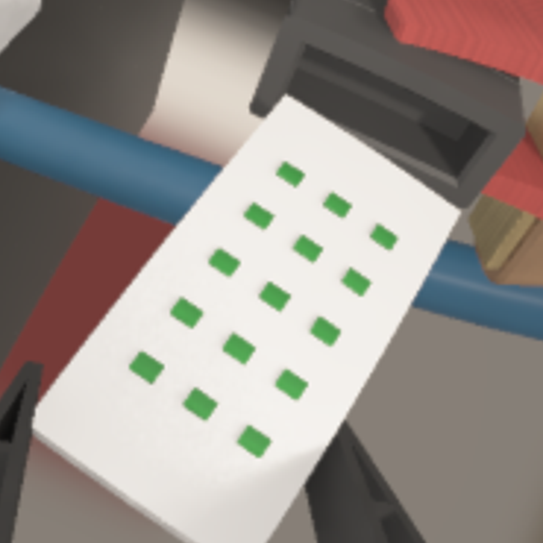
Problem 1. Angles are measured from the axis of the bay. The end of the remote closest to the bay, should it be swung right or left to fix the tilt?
It should be swung left.
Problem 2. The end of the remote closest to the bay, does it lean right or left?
It leans right.
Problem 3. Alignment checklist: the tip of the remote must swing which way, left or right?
left
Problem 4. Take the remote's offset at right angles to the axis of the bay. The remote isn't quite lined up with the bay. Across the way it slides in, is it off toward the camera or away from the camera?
away
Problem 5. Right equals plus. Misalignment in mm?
-3 mm
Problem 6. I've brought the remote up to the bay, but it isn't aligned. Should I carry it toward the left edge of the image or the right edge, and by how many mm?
The right edge, 3 mm
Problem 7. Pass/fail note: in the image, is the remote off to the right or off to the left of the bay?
Off to the left
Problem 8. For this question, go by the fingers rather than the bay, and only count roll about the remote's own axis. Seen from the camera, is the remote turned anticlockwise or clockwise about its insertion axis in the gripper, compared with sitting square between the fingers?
Anticlockwise
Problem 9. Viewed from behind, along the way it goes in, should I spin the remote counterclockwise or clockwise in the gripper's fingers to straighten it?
clockwise
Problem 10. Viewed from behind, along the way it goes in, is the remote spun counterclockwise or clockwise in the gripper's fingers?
counterclockwise
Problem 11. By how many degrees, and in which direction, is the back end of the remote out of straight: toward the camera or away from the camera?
10°, away from the camera
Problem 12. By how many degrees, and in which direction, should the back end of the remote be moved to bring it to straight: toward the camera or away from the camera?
10°, toward the camera
